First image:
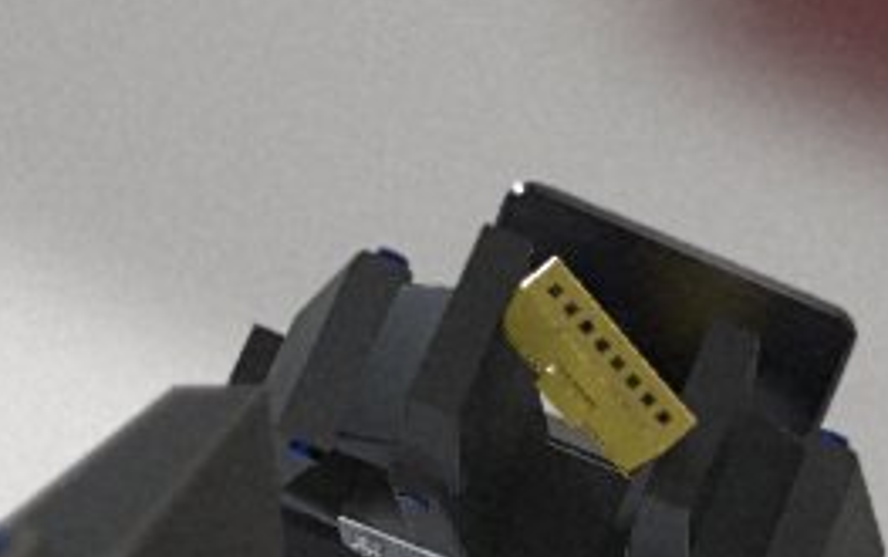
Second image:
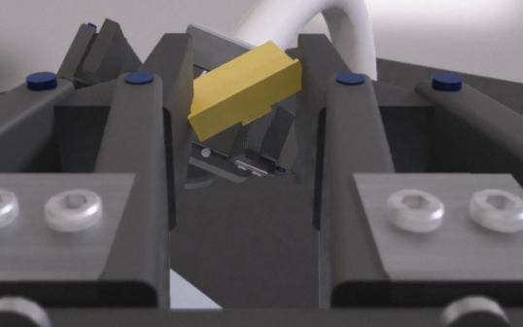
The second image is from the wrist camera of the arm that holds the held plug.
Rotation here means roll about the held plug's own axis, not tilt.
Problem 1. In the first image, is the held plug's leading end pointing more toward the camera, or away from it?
Toward

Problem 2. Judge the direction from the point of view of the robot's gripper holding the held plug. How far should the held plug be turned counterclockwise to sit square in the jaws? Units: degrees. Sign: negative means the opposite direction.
-27

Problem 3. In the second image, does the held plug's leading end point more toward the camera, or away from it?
Away
